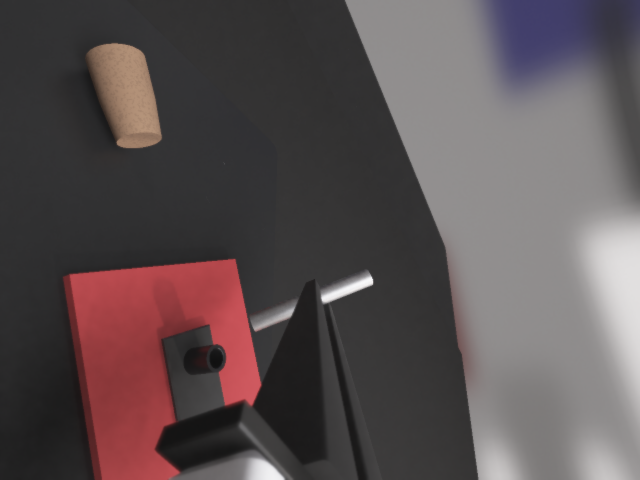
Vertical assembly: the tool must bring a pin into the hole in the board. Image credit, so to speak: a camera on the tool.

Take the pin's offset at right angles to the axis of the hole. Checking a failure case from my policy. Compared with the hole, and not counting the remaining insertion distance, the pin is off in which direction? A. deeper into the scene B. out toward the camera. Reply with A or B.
A
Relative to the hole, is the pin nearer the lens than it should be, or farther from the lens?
Farther
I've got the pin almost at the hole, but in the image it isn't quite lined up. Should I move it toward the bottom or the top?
bottom
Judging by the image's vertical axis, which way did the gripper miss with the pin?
Up
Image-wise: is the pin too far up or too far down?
Too far up
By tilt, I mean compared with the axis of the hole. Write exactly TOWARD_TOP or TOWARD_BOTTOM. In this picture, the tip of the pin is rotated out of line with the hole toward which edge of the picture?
TOWARD_BOTTOM
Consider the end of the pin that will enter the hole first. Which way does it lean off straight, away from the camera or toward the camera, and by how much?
Toward the camera, 32.0°
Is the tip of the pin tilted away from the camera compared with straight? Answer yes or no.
no
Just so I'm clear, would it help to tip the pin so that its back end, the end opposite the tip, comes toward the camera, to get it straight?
Yes
